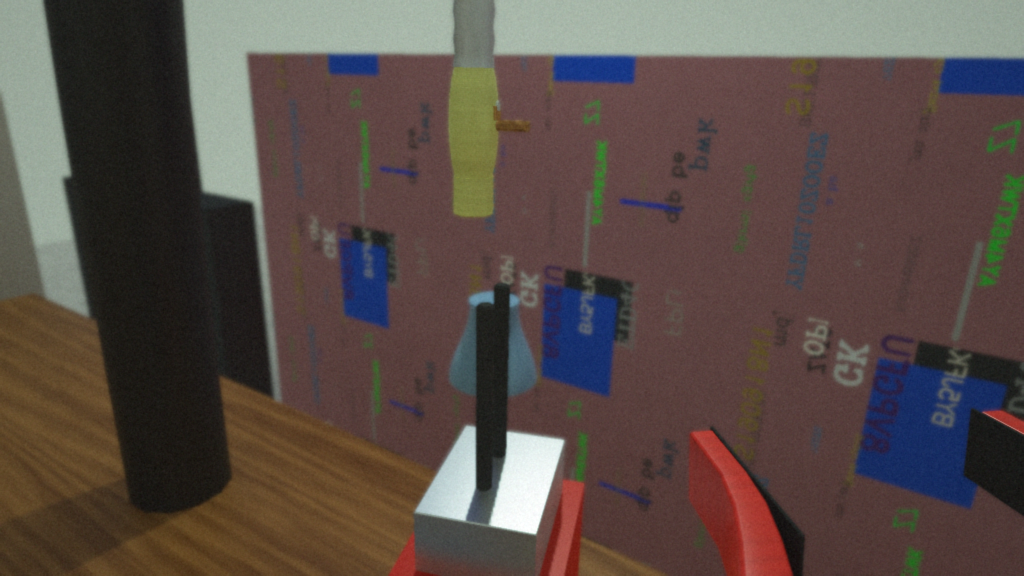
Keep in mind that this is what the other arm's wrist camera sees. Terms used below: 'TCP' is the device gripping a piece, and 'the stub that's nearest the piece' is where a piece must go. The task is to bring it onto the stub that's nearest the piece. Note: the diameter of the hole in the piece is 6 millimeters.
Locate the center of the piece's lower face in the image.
(473, 213)

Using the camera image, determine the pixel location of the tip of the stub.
(485, 304)

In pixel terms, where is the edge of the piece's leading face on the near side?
(473, 217)

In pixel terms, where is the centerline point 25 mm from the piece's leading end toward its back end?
(473, 125)

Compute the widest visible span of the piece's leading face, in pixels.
39

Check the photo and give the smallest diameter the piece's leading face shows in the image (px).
8

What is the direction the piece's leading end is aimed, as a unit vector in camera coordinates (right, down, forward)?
[-0.02, 0.95, 0.31]

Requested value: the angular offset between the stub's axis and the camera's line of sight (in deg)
70

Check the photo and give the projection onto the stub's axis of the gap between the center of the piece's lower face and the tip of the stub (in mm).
26.5

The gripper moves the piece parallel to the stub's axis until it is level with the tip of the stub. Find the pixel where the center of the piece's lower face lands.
(473, 299)

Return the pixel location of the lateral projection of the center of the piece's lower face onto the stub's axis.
(486, 216)

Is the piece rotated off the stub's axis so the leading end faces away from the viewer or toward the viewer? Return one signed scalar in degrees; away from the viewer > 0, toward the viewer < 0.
0

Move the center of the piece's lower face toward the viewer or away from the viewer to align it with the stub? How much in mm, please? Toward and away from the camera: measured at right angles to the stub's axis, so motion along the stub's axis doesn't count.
4.2 mm toward

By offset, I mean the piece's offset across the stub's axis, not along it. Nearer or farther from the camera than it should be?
farther
